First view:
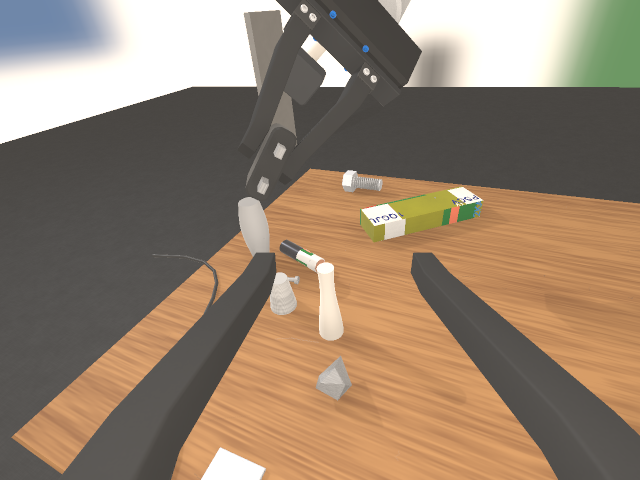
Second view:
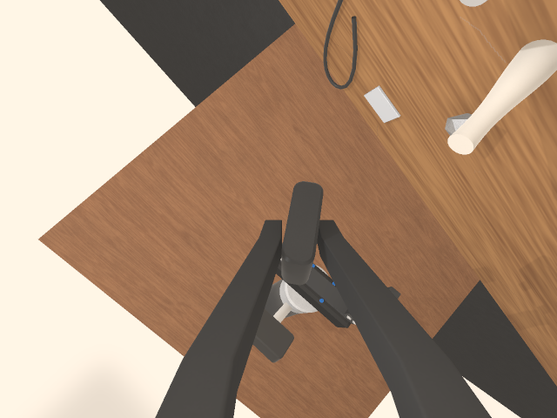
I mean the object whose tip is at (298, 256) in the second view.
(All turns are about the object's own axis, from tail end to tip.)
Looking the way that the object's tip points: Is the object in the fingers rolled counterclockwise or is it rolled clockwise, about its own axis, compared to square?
clockwise
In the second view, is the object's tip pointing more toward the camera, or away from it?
away
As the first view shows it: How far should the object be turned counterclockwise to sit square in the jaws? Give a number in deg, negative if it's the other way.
-10
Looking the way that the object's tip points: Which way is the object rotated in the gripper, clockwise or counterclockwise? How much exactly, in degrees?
clockwise, 10°
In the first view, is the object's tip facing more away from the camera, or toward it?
toward
